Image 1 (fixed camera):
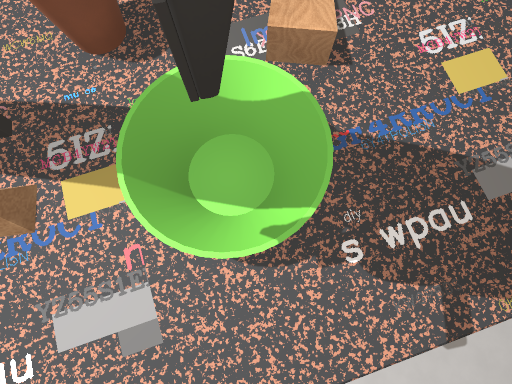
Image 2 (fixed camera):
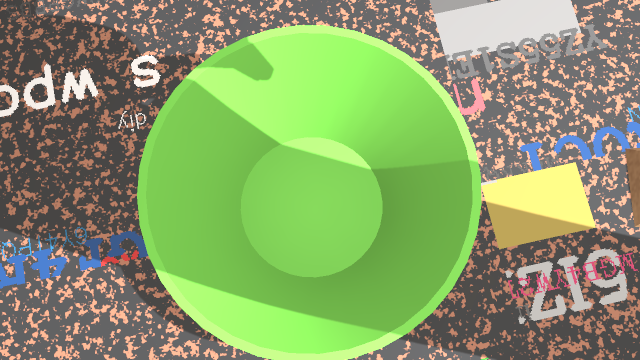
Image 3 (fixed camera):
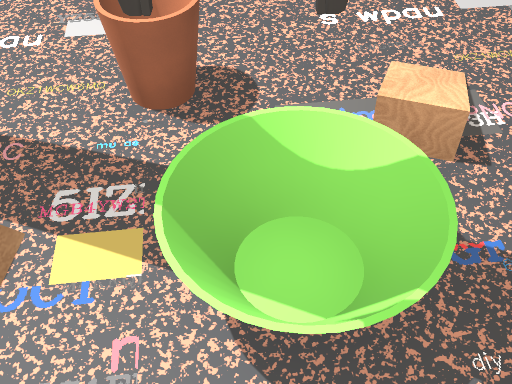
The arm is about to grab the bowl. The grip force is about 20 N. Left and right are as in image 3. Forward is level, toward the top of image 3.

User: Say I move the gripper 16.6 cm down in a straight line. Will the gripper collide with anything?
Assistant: Yes
